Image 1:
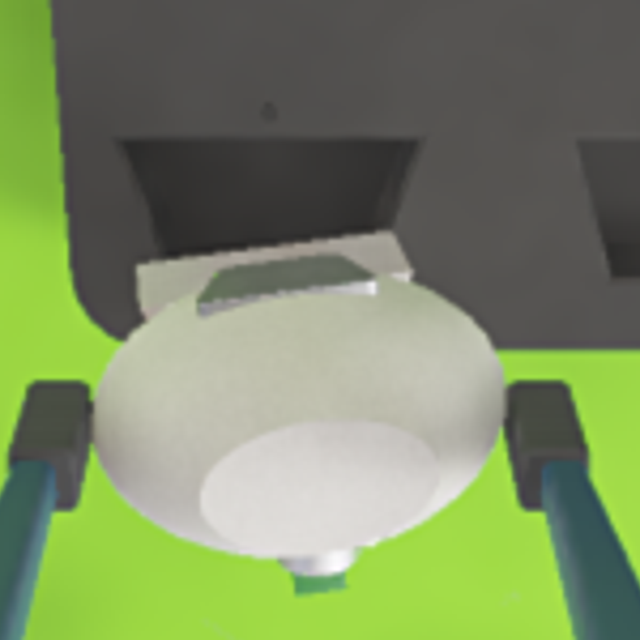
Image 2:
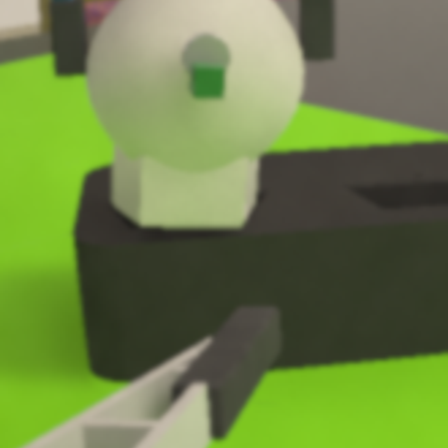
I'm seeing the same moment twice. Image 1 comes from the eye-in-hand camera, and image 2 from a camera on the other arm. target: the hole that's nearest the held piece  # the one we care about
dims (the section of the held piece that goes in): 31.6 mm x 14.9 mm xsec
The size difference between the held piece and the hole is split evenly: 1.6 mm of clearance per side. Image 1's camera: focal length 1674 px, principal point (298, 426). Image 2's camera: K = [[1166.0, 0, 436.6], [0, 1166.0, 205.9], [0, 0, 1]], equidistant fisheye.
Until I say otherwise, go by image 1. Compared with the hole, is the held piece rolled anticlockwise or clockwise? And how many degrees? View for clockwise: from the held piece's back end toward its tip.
Anticlockwise, 5 deg

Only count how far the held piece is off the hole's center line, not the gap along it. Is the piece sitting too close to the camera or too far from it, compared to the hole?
Too far

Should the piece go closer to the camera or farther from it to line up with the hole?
Closer

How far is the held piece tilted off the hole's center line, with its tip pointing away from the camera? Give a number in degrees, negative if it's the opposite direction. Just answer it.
3

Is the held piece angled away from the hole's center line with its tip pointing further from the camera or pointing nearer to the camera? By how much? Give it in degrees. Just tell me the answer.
Further, 3 deg
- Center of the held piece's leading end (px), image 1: (270, 301)
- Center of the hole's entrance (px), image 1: (270, 211)
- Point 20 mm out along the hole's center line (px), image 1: (267, 278)
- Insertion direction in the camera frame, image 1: [0.00, -0.49, 0.87]
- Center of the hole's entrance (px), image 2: (187, 209)
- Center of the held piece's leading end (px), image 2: (187, 216)
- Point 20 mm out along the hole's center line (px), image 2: (181, 122)
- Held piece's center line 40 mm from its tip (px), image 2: (198, 28)
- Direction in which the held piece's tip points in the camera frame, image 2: [-0.10, 0.96, 0.25]
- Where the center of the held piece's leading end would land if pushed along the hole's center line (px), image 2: (188, 226)
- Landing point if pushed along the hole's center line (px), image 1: (270, 293)

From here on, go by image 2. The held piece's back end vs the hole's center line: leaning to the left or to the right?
Right
